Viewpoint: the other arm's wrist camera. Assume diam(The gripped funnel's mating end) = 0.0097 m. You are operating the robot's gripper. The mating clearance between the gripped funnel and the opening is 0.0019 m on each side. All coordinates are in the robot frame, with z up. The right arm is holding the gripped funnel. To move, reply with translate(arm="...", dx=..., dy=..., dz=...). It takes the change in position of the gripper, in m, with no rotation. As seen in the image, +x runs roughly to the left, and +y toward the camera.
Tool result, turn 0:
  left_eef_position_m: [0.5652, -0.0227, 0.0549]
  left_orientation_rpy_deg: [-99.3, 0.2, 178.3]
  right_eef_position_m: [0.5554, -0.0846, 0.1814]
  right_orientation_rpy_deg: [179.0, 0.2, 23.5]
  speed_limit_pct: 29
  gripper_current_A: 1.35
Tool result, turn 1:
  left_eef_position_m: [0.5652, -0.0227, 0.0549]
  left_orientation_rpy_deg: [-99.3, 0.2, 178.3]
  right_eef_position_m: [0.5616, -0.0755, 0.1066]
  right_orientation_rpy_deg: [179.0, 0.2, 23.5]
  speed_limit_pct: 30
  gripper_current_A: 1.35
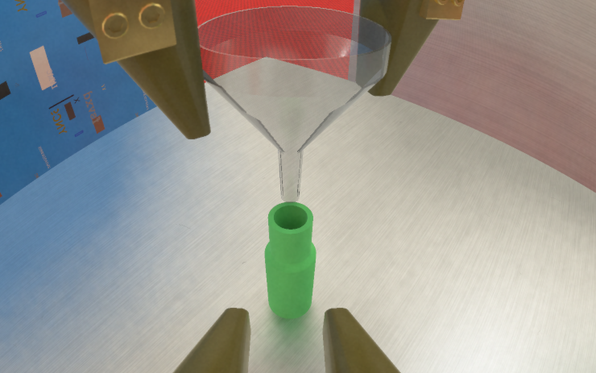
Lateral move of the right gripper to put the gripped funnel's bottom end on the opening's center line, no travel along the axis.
translate(arm="right", dx=0.0003, dy=0.0118, dz=0.0000)

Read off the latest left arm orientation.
[-99.3, 0.2, 178.3]
